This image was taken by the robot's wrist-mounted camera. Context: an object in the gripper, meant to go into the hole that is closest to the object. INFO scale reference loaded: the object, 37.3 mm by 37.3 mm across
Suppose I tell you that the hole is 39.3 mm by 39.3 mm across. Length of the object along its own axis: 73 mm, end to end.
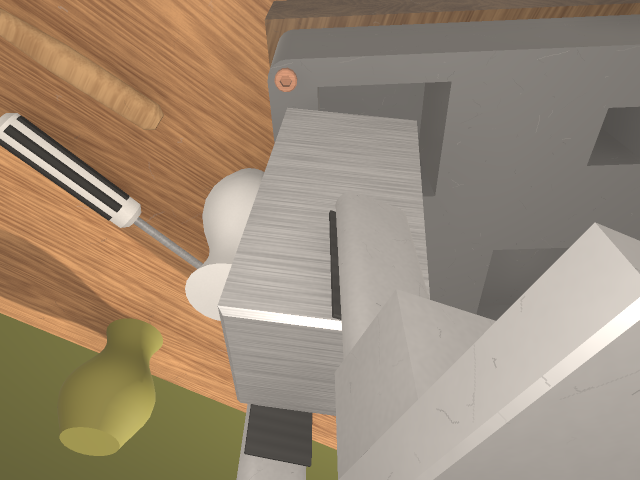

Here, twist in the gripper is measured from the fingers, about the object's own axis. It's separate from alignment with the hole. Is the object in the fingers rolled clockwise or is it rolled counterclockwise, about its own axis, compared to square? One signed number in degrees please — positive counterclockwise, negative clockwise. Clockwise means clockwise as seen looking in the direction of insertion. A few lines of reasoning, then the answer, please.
Across its tip, its midline runs from [292, 159] to [401, 171]
Square in the fingers, that would run from [295, 144] to [394, 185]
So it's rolled about 20° counterclockwise
Answer: 20

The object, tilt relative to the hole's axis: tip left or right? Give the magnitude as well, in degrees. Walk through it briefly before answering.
Tip at [346, 165]
50 mm back along its center line: [330, 287]
If it were straight, that would be at [356, 269]
The difference has a component of 30.7 px left
At about 4.28 px/mm, that's 30.7 / 4.28 = 7.2 mm
Its back end leans asin(7.2 / 50) = 8° that way, so its tip points right
Answer: Right, 8°

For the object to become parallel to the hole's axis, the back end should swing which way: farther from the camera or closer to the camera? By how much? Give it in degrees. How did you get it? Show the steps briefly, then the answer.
Tip at [346, 165]
50 mm back along its center line: [330, 287]
If it were straight, that would be at [356, 269]
The difference has a component of 15.5 px farther from the camera
At about 3.18 px/mm, that's 15.5 / 3.18 = 4.9 mm
Its back end leans asin(4.9 / 50) = 6° that way, so its tip points closer to the camera
Answer: Closer, 6°

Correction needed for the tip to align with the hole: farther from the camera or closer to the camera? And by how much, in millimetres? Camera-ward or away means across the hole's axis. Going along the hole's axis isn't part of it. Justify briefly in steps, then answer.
Tip at [346, 165], hole at [381, 146]
Gap along the axis ≈ 4.6 mm
Pushed straight in, it lands at [345, 158]
Its miss has a component of 5.4 px farther from the camera
Scale that way ≈ 2.79 px/mm
Offset = 5.4 / 2.79 = 1.9 mm
Answer: Closer, 1.9 mm

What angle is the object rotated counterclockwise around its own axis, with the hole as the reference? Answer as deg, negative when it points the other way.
-5

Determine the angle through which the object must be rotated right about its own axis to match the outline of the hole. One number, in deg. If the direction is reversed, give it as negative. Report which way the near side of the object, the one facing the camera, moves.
-5
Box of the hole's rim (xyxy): [317, 81, 451, 200]
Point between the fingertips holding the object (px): [320, 295]
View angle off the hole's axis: 27°
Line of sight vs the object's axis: 35°
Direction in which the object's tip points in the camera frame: [0.12, -0.70, 0.70]
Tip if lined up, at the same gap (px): [382, 152]
